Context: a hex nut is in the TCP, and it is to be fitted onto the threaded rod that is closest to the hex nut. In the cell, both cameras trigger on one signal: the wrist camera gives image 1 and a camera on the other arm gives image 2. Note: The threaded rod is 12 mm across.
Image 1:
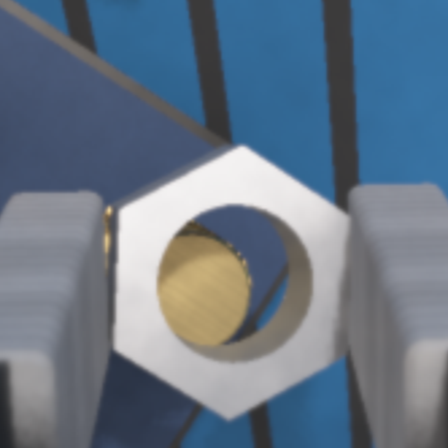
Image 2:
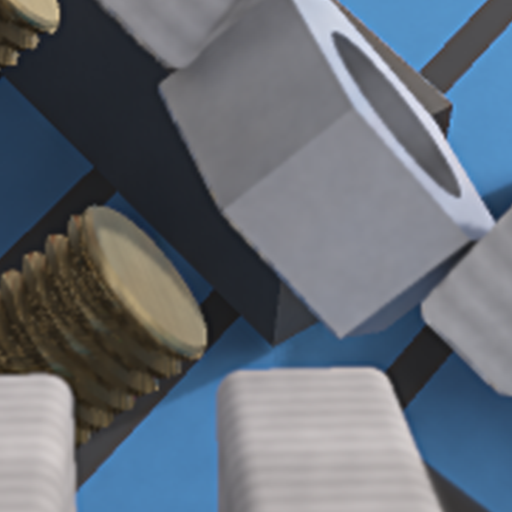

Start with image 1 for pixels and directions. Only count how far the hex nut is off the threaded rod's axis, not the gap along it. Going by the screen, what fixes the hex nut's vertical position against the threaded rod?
Bring it lower
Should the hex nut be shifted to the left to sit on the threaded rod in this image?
Yes
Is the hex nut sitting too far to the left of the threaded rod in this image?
No
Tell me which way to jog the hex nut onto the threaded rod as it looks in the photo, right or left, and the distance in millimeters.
Left, 1.2 millimeters
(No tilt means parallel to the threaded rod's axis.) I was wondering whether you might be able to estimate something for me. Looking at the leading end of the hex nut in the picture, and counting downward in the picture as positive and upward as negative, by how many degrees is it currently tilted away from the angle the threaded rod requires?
+1.9°
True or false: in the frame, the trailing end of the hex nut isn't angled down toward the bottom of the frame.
True
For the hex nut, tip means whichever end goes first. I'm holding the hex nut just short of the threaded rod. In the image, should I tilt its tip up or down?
Up
